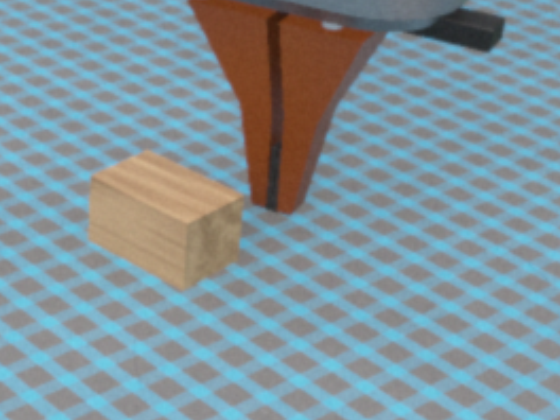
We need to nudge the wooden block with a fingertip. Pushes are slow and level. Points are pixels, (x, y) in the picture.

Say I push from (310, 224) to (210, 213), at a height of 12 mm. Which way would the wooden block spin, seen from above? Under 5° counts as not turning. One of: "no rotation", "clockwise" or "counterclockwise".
no rotation
